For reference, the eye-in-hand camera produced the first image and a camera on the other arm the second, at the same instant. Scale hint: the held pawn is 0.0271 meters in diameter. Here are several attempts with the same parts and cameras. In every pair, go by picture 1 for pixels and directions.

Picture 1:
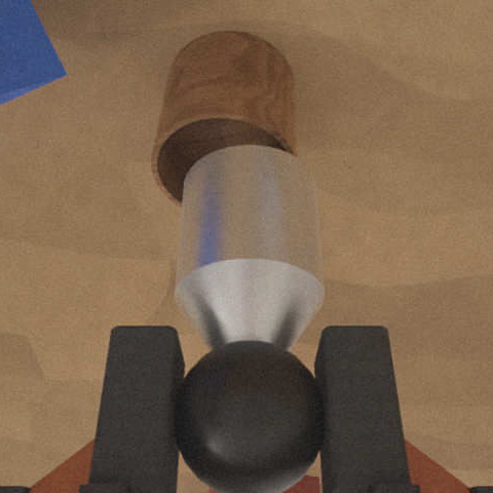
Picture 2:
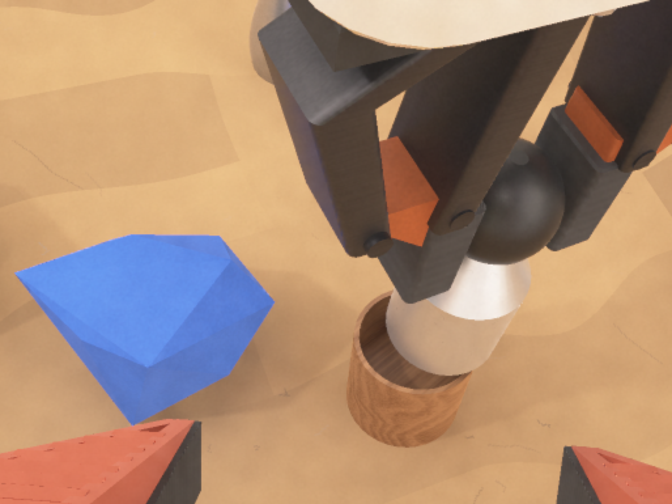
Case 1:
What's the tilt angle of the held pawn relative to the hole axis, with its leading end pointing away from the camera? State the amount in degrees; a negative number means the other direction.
-4.6

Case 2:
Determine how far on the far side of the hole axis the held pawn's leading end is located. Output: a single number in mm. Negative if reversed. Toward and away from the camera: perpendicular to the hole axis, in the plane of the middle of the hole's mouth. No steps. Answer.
0.8

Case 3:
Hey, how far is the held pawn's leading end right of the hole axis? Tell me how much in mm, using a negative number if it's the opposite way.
5.5
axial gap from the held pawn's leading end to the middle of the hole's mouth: 3.9 mm

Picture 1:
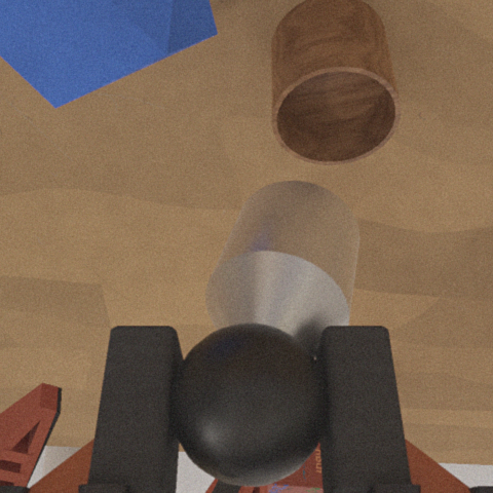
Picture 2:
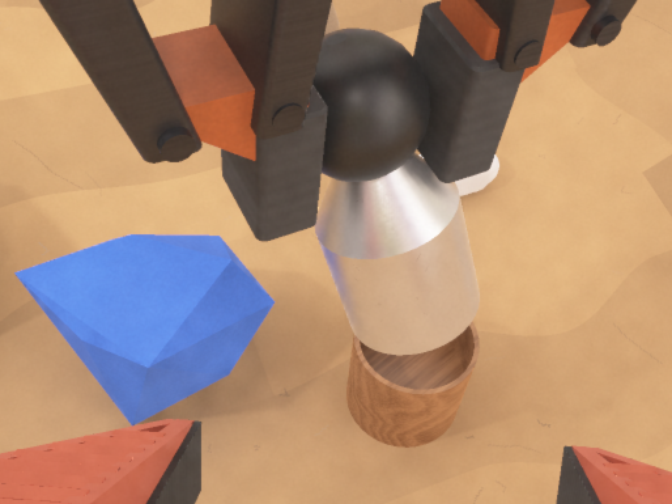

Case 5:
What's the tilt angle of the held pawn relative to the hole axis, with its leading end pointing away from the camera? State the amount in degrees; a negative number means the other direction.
19.5

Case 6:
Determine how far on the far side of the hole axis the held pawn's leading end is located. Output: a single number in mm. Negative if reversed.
5.9

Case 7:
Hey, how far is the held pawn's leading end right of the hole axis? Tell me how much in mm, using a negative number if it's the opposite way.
-10.4
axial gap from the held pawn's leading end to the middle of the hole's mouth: 28.6 mm

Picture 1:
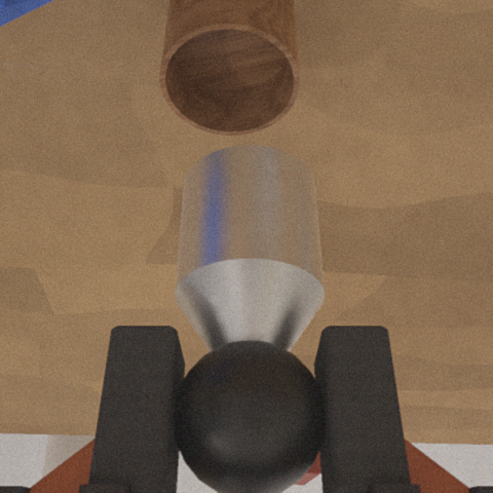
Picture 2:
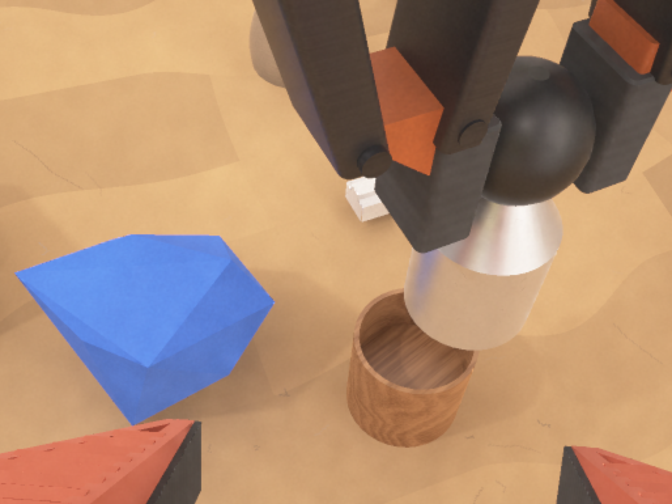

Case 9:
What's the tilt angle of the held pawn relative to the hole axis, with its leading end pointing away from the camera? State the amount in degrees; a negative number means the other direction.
0.0

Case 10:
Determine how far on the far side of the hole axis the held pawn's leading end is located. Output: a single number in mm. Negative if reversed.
7.1

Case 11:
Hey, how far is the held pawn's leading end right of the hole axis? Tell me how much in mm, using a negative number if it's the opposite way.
4.5
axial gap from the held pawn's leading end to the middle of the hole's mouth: 23.6 mm

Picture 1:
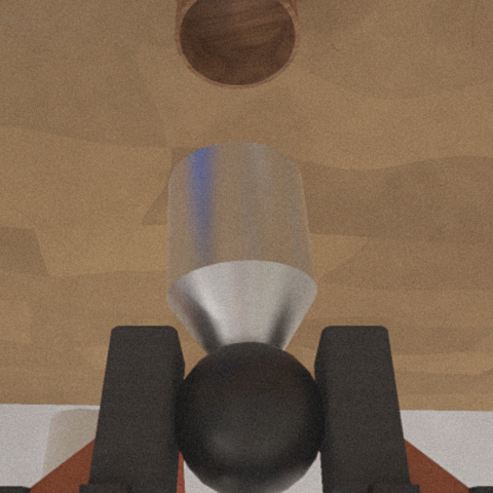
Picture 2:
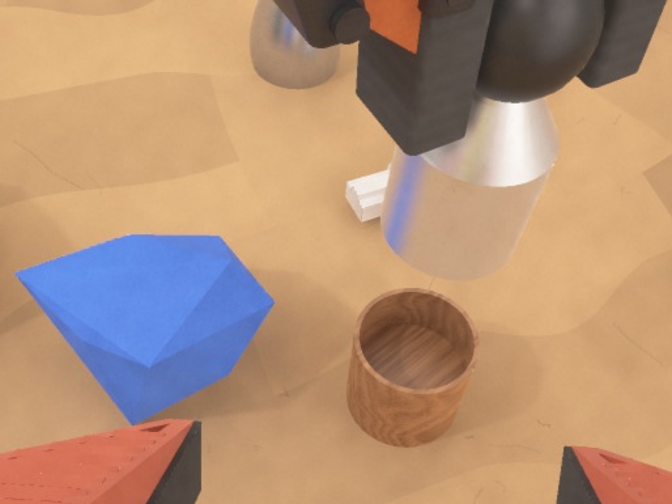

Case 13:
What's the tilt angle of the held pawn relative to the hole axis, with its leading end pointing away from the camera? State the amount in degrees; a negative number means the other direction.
-1.6

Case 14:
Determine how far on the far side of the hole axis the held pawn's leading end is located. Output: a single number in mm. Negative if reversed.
1.8

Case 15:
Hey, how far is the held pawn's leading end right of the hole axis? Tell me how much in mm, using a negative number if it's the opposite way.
-1.0
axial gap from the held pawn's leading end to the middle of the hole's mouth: 43.7 mm

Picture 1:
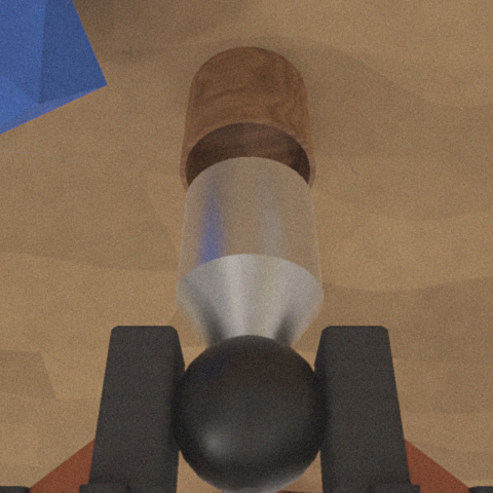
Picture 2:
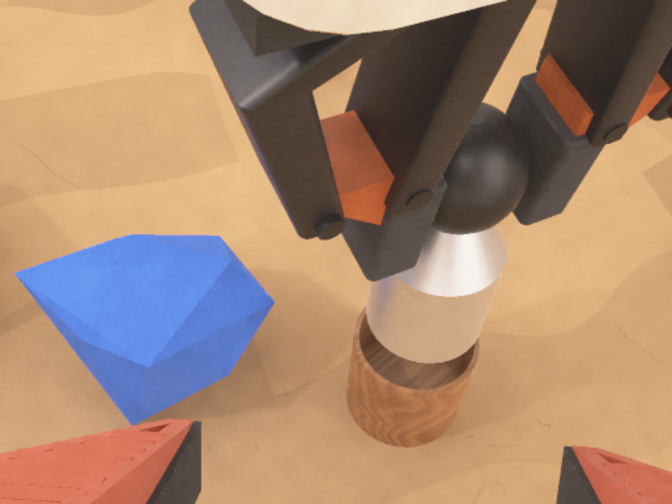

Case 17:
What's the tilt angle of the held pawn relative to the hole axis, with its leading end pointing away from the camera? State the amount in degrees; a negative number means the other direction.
0.0

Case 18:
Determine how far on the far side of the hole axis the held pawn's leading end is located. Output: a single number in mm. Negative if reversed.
-0.1

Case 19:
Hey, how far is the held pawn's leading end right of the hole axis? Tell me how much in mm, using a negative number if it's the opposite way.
0.3
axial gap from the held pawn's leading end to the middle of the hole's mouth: 10.1 mm

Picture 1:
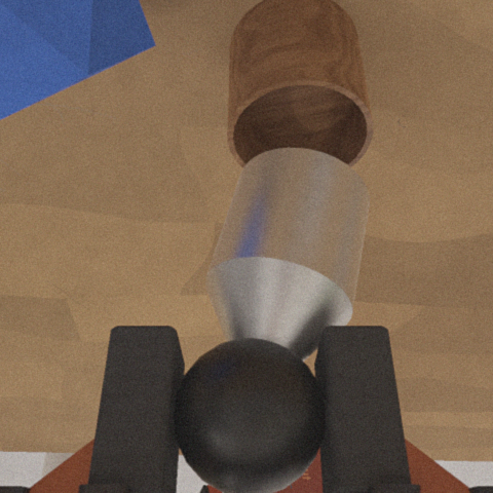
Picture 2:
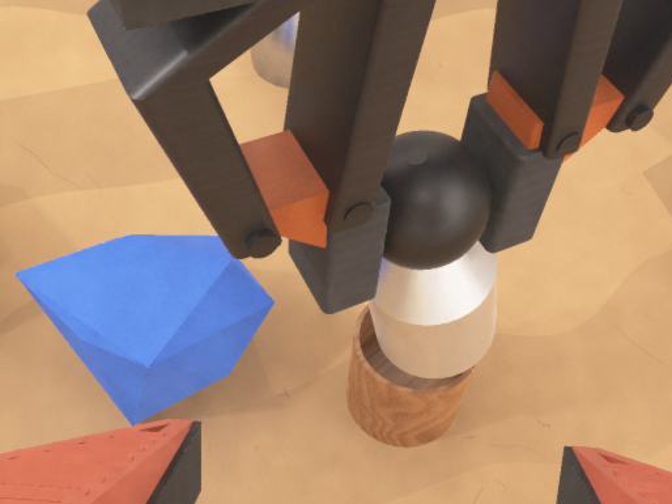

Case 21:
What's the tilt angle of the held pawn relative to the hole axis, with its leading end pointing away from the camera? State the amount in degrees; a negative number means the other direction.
1.9

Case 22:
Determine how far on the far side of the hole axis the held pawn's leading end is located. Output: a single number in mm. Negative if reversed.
4.4
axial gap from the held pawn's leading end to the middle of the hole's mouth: 11.6 mm
